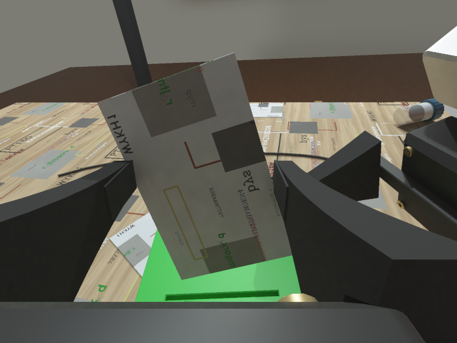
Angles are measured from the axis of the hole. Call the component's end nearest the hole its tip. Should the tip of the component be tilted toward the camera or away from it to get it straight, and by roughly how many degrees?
Away from the camera, 18.7°

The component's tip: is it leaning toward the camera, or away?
toward

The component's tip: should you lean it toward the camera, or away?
away

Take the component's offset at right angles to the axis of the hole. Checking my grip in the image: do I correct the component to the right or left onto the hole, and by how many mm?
Left, 8.9 mm

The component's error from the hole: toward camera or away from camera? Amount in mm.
Away from camera, 2.2 mm.

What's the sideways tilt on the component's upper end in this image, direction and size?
Left, 10.6°

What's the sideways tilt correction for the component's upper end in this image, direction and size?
Right, 10.6°

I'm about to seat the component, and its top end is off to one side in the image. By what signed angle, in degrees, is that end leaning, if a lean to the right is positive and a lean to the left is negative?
-10.6°
